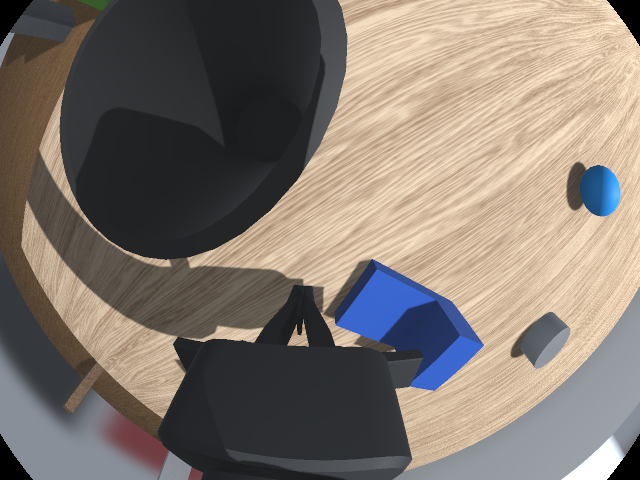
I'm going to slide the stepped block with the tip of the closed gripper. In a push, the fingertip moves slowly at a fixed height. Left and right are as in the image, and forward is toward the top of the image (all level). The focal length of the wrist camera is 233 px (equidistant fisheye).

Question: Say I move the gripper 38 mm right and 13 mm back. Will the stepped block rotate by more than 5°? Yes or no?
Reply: No

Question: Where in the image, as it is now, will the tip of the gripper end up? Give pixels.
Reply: (363, 310)

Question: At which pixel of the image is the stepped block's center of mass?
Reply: (417, 329)

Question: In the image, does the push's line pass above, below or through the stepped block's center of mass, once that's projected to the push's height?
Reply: Through it

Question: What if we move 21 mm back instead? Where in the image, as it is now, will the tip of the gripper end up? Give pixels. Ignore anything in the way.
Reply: (304, 320)

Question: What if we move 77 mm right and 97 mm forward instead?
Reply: (443, 134)
